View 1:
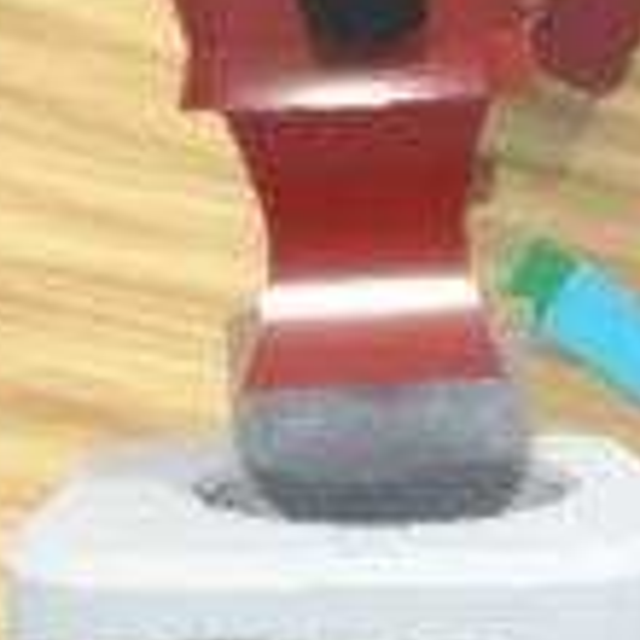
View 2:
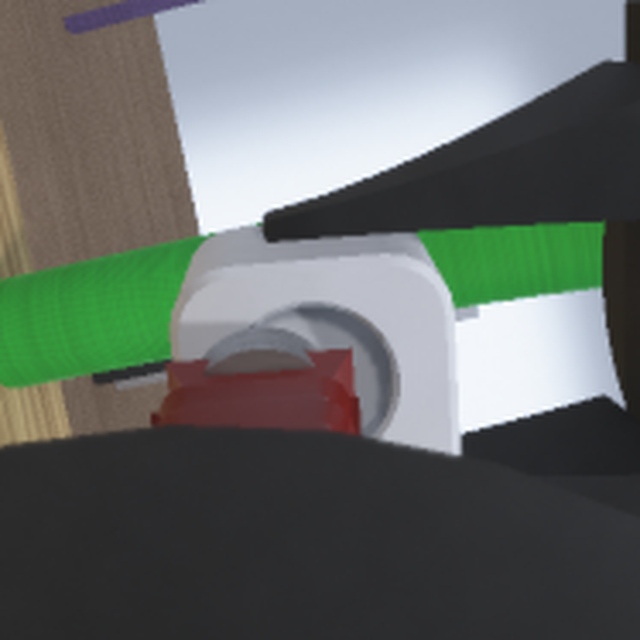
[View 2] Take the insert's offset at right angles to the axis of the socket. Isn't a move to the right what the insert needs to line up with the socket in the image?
Yes
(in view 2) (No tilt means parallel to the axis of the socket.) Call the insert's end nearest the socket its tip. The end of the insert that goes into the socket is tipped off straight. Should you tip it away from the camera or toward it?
away
